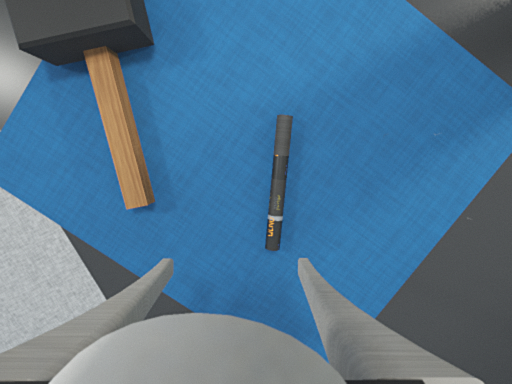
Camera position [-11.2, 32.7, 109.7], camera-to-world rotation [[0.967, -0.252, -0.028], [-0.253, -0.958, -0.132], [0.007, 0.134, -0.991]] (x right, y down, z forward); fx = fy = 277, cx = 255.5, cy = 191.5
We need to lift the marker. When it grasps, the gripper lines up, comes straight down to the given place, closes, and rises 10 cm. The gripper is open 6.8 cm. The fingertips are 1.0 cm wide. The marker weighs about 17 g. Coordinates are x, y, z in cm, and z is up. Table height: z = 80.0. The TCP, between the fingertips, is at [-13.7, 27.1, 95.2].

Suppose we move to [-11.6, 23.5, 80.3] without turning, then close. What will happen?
It's held firmly, and lifts cleanly.
